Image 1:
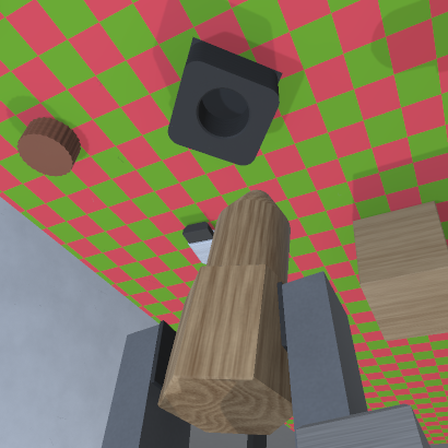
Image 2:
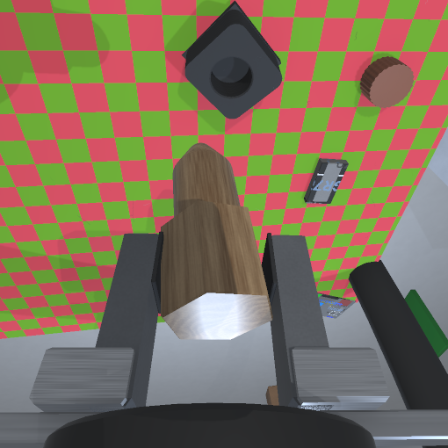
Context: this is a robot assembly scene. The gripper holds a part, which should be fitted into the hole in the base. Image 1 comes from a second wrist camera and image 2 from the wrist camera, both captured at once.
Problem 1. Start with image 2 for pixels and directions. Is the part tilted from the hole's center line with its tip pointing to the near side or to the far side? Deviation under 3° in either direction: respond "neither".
neither

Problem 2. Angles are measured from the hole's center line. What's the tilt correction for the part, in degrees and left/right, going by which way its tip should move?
5° right

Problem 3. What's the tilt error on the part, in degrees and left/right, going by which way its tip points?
5° left

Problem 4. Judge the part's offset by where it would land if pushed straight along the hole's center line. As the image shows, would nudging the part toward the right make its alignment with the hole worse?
No

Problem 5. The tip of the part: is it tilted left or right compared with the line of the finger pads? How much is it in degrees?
left, 7°

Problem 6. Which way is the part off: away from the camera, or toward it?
toward

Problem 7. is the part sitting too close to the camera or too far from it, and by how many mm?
too close to the camera, 3.4 mm

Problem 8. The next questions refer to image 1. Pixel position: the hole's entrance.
(223, 114)

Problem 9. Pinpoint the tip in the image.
(257, 201)

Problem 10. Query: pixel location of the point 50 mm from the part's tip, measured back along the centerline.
(241, 310)

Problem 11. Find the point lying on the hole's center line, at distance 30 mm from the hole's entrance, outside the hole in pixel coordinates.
(219, 145)

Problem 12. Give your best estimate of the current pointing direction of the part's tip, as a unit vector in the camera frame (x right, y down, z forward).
[0.10, -0.73, 0.68]

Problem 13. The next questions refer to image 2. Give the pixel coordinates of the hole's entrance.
(231, 78)

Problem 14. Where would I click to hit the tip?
(200, 152)

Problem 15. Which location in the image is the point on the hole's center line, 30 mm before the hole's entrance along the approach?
(233, 103)

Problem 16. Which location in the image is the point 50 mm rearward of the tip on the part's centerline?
(210, 239)

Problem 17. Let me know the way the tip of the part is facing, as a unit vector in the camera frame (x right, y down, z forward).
[-0.13, -0.73, 0.67]

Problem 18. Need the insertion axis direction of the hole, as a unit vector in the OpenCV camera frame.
[-0.04, -0.72, 0.70]

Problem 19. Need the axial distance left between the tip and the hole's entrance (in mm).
78.0 mm

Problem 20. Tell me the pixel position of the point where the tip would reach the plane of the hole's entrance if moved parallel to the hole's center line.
(202, 74)

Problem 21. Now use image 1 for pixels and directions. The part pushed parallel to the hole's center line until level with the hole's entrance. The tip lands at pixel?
(257, 104)

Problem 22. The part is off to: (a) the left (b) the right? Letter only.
b

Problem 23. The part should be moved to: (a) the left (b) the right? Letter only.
a
